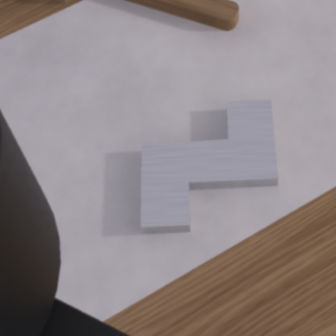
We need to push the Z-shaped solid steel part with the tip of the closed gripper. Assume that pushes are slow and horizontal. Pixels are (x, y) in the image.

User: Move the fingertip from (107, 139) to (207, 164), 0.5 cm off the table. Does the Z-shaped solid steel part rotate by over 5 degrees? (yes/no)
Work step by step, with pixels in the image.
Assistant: In the image, it goes mostly right.
The center of mass is at (209, 164).
The push's line passes through the center of mass.
Pushing right, through the center of mass, slides it with almost no turn.
Answer: no
